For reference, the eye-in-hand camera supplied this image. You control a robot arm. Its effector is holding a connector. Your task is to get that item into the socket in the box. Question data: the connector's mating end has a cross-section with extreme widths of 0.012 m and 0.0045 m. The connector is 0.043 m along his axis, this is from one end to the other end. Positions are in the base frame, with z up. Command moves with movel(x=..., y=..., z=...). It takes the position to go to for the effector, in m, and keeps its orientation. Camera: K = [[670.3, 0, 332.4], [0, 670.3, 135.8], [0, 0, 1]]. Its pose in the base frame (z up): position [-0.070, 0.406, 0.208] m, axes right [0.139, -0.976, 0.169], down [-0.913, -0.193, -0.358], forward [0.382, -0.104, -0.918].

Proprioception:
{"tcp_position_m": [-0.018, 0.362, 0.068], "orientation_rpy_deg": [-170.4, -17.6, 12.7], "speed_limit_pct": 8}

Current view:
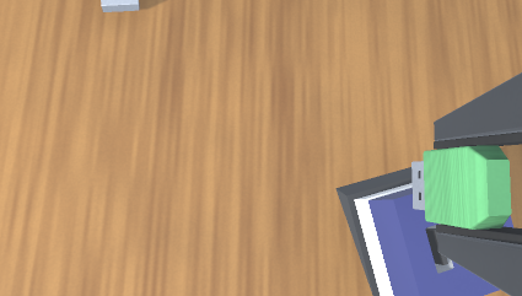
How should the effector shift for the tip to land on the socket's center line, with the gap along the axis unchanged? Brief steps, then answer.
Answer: Now at [-0.018, 0.362, 0.068]
Move by [-0.014, -0.010, -0.005]
x: -0.018 - 0.014 = -0.032
y: 0.362 - 0.010 = 0.352
z: 0.068 - 0.005 = 0.063
=> movel(x=-0.032, y=0.352, z=0.063)
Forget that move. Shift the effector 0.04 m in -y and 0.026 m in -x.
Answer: movel(x=-0.044, y=0.322, z=0.068)
